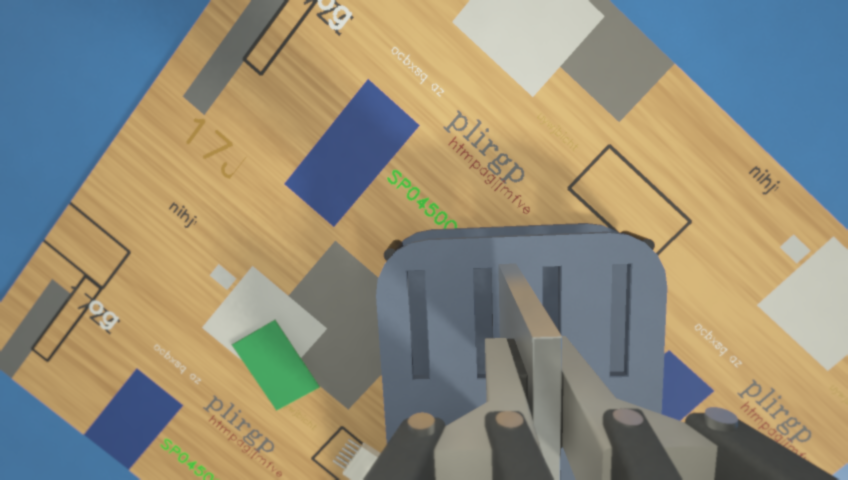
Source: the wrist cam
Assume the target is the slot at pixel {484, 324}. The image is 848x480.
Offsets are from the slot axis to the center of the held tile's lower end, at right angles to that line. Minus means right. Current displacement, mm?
-8 mm

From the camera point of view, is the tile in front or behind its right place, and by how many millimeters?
In front, 1 mm

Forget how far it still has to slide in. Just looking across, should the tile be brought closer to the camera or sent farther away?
farther away

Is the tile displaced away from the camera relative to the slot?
No

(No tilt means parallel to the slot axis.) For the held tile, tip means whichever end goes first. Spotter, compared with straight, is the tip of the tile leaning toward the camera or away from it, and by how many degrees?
Toward the camera, 2°

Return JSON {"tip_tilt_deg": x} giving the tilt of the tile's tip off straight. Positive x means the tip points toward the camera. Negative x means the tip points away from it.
{"tip_tilt_deg": 2}
